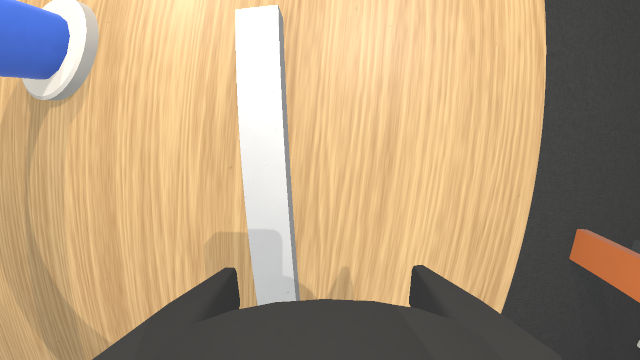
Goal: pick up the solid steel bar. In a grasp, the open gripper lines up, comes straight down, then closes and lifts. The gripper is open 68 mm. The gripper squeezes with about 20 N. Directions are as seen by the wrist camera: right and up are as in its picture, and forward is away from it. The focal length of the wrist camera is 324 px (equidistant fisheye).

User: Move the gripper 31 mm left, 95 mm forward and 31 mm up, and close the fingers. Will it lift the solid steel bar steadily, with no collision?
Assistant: Yes.

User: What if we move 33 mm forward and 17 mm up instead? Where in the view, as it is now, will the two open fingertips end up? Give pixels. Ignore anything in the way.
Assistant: (253, 232) and (393, 230)

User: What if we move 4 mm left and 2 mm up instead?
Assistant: (229, 280) and (401, 279)

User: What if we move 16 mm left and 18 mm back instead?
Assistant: (185, 299) and (379, 303)

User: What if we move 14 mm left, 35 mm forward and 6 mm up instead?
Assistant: (227, 251) and (363, 252)

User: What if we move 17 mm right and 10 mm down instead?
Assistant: (281, 312) and (447, 304)

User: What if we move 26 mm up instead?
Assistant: (235, 222) and (413, 220)

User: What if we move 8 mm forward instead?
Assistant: (243, 280) and (405, 278)

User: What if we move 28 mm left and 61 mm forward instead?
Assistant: (217, 251) and (333, 252)
